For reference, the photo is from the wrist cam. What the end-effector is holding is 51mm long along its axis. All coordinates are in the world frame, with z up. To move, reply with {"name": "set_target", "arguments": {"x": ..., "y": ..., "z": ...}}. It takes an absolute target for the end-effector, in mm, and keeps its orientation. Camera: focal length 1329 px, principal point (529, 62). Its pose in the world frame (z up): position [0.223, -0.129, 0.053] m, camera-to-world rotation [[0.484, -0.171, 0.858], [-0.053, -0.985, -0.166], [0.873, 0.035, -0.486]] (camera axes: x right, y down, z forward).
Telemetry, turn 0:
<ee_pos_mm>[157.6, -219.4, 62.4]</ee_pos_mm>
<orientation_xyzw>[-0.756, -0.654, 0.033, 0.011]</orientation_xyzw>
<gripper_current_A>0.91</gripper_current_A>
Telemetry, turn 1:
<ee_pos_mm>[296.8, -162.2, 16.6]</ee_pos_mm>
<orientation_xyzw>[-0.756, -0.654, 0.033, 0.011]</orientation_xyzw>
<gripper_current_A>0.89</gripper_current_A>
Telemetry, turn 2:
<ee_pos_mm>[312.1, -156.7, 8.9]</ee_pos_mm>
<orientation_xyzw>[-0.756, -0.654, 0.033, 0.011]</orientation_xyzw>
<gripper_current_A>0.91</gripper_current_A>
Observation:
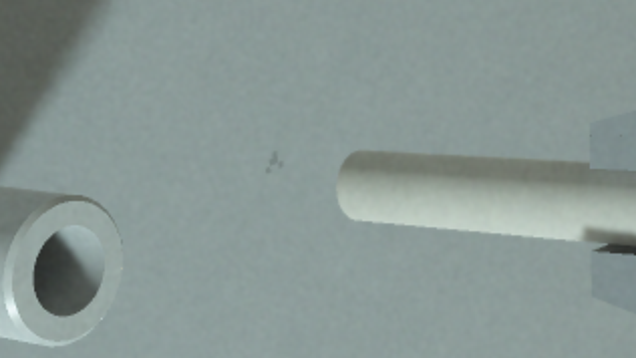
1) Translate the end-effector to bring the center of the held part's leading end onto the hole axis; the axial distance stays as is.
{"name": "set_target", "arguments": {"x": 282.9, "y": -155.8, "z": 8.9}}
